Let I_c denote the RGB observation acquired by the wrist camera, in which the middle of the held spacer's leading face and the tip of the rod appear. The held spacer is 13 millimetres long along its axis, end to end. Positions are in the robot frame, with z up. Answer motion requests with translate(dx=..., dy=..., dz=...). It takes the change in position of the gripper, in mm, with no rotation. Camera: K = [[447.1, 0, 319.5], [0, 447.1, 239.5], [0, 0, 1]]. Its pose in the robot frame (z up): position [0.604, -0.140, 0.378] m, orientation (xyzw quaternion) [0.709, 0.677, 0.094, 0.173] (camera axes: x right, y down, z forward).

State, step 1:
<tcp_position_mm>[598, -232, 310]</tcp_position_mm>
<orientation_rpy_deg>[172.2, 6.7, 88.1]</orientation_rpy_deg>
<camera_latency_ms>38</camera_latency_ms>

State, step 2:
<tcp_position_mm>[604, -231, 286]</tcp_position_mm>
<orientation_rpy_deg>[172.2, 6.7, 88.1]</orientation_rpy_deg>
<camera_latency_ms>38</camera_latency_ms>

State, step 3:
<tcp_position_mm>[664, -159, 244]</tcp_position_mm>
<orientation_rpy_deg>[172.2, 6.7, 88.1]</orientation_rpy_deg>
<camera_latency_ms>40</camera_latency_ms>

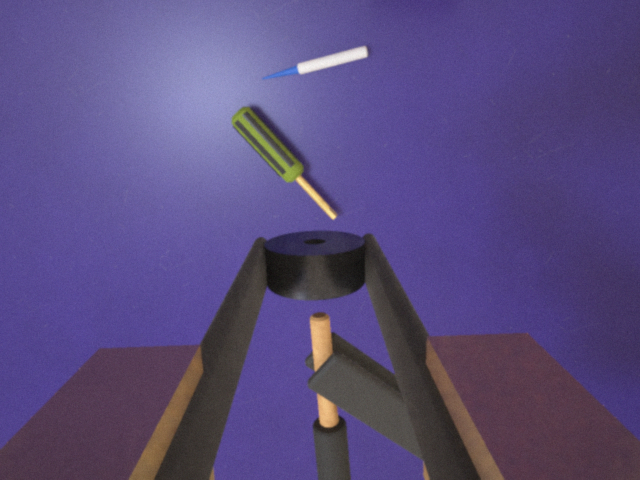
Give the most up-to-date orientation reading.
[172.2, 6.7, 88.1]
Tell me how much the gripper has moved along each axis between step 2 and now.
[60, 72, -42]
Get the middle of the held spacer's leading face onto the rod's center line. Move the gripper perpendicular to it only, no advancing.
translate(dx=0, dy=0, dz=0)
